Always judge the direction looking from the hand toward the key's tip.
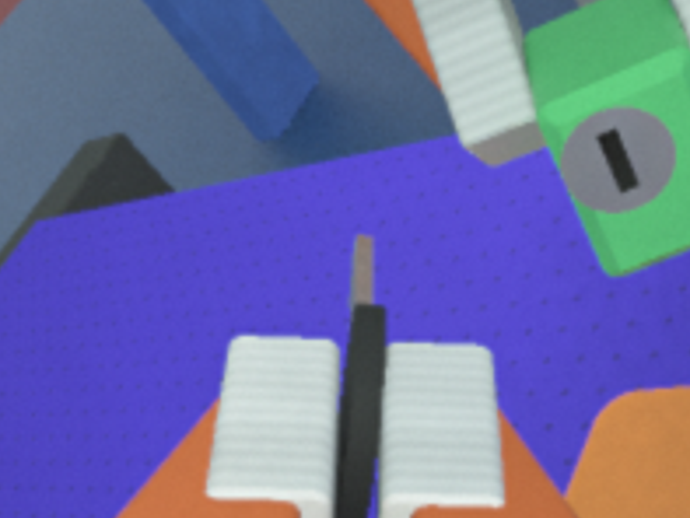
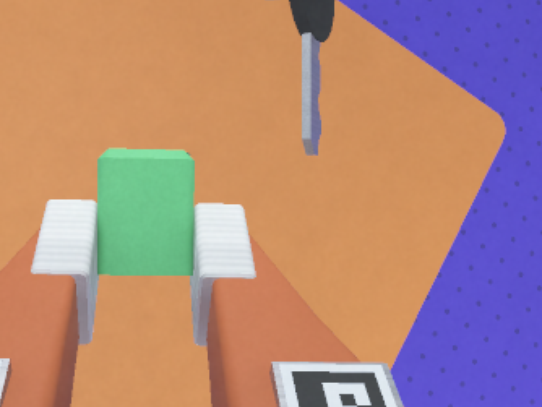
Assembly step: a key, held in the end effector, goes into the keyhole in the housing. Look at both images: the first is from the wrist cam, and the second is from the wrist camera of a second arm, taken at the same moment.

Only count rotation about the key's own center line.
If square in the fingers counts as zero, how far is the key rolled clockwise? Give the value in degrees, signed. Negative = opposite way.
+5

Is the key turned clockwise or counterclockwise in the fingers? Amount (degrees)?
5° clockwise
